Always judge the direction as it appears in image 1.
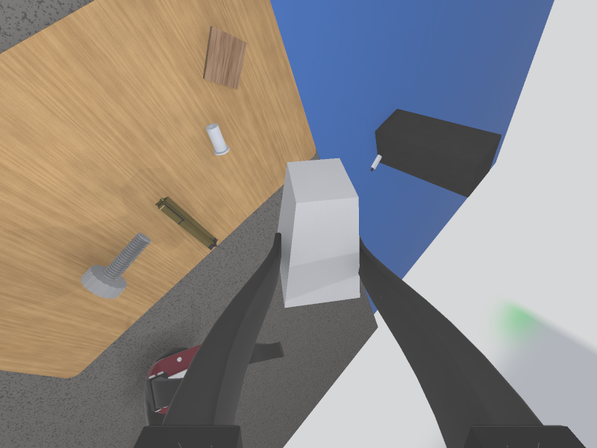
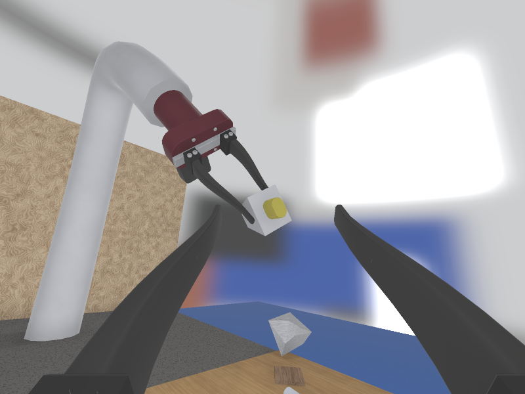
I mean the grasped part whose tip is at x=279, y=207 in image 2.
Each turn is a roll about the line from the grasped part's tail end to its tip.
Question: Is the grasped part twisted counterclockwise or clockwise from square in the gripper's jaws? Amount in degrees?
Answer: 8° counterclockwise
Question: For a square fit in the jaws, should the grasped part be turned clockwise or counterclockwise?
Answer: Clockwise
